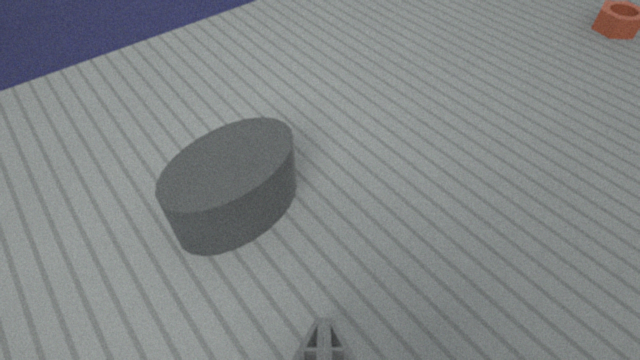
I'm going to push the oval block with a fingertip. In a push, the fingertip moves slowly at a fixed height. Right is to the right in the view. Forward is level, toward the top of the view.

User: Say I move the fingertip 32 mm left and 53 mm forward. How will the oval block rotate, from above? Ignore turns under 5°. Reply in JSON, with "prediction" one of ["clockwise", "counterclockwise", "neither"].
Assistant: {"prediction": "neither"}

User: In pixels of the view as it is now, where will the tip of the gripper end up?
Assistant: [245, 202]

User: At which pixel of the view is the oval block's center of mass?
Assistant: [234, 184]
